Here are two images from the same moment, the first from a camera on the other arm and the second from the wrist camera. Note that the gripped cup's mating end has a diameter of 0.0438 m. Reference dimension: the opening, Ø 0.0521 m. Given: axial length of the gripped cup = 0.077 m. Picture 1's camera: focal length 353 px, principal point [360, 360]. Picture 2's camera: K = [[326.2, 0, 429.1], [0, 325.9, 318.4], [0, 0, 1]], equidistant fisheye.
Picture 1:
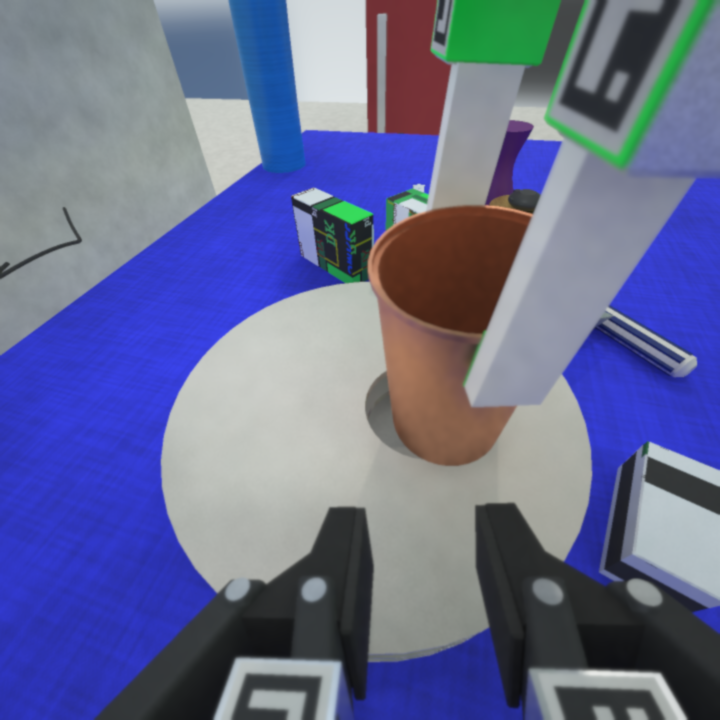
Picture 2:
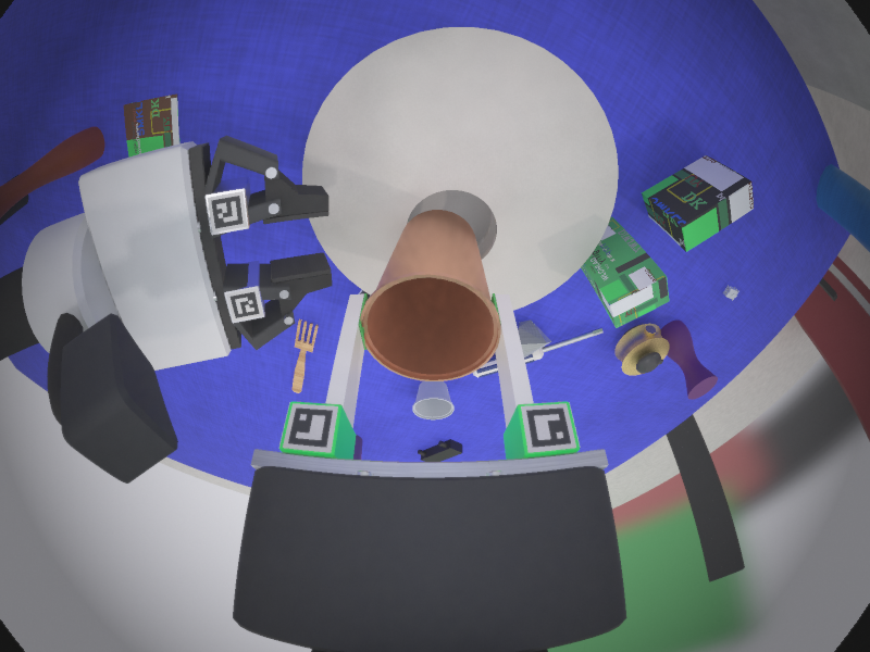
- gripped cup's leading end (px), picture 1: [445, 416]
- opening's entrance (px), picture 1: [424, 405]
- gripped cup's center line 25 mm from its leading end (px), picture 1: [451, 381]
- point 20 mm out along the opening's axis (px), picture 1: [429, 375]
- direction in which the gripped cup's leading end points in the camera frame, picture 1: [0.09, 0.63, 0.77]
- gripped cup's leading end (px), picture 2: [438, 245]
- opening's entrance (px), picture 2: [451, 232]
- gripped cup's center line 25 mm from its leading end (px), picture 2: [436, 266]
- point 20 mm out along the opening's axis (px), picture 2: [454, 250]
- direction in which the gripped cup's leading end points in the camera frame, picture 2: [0.06, -0.63, 0.78]
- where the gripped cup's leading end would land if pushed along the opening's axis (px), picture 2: [438, 243]
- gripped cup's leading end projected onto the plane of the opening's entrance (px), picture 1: [444, 418]
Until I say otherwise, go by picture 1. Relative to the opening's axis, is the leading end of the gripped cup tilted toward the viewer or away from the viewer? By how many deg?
5 degrees away
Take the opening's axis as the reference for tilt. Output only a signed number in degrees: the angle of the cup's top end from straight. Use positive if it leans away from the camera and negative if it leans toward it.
-5
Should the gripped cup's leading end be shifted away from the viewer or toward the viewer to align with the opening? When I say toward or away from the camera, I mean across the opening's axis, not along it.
away
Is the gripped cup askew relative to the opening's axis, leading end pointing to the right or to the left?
right
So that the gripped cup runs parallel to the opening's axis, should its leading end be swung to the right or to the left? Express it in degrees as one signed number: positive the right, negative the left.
-2
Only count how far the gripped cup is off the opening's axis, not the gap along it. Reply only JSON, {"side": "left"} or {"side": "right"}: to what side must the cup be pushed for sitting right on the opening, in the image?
{"side": "left"}
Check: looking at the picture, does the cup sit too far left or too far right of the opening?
Too far right
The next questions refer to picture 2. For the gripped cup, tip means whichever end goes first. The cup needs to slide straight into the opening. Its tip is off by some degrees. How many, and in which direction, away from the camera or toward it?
4 degrees, away from the camera.
